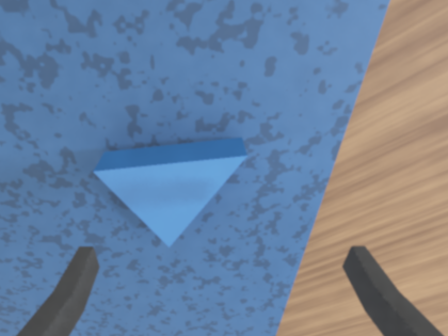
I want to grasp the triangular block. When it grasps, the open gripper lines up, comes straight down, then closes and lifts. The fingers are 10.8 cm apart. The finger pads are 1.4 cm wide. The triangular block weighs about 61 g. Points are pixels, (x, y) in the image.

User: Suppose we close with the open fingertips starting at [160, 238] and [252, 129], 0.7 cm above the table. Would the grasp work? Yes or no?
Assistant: Yes
